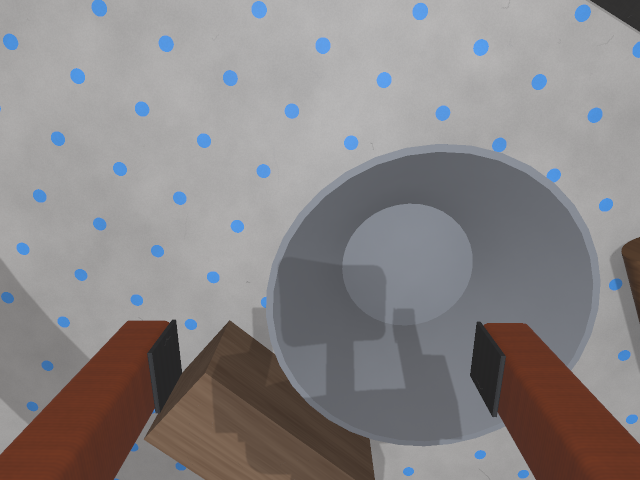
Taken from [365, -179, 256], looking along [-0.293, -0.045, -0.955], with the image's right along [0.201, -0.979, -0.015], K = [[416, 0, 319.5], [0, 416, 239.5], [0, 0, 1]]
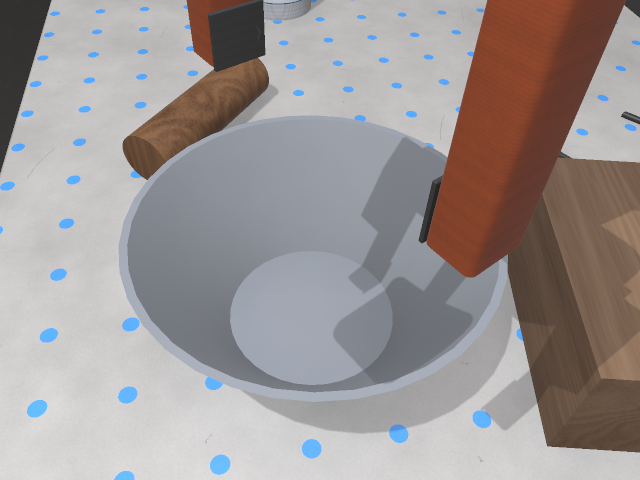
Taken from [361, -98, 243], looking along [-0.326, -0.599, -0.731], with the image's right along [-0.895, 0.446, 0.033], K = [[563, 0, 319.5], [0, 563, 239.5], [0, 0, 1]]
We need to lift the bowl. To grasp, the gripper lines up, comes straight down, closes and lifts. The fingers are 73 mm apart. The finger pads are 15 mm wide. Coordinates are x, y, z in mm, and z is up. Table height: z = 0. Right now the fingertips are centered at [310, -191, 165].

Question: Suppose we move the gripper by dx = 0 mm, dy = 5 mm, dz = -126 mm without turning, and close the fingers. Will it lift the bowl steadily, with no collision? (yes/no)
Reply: no

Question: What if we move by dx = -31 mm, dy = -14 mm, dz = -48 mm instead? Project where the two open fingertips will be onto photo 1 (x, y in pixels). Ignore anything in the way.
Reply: [250, 355] and [440, 356]

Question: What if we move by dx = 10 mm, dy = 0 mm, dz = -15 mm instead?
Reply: [201, 284] and [466, 286]

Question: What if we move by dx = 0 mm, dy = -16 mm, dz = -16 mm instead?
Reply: [252, 327] and [507, 328]
